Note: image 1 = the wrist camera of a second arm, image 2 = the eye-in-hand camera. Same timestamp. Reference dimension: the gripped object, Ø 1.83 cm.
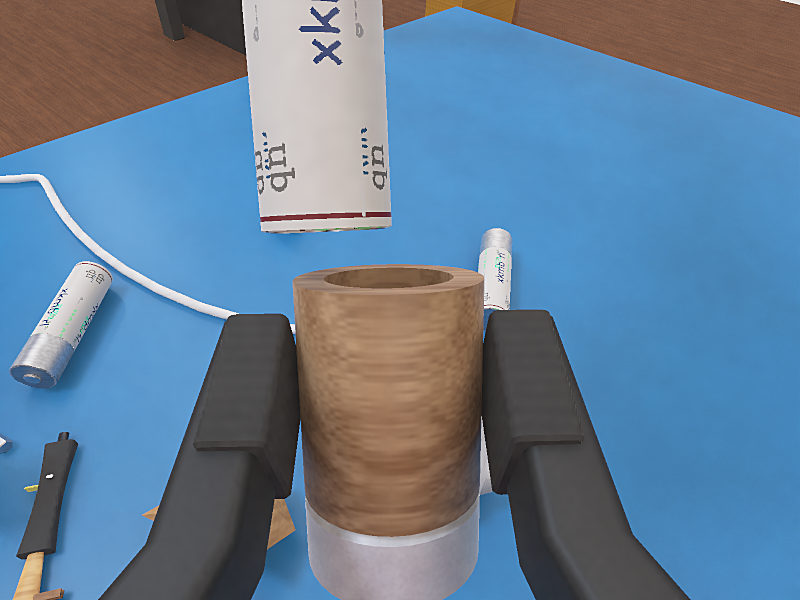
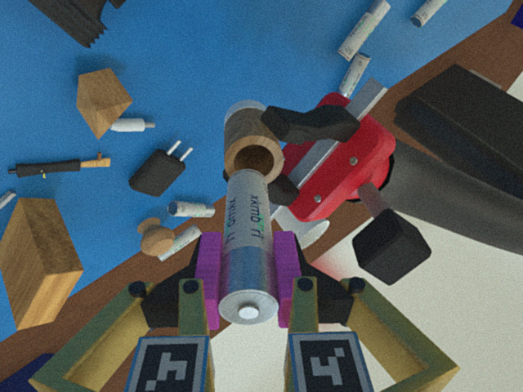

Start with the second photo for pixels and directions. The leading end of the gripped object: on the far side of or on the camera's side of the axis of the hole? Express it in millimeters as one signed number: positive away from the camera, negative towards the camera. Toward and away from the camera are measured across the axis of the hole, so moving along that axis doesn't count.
+7.4
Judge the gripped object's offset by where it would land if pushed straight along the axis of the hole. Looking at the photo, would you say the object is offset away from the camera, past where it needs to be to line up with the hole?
Yes
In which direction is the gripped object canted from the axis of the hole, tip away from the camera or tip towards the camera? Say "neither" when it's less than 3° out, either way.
neither
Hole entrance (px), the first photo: [388, 276]
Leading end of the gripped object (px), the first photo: [327, 231]
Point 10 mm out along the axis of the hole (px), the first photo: [387, 207]
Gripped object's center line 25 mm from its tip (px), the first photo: [315, 43]
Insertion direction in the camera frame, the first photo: [0.01, 0.98, 0.20]
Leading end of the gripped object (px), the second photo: [247, 185]
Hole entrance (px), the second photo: [254, 162]
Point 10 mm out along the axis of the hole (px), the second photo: [255, 174]
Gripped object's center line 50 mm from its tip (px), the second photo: [248, 269]
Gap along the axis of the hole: 6.9 mm
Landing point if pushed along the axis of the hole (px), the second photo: [246, 177]
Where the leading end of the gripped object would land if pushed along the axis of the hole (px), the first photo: [329, 278]
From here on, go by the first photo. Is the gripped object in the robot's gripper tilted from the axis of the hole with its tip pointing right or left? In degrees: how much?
Right, 1°
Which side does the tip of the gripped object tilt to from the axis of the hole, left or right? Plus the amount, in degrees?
Right, 1°
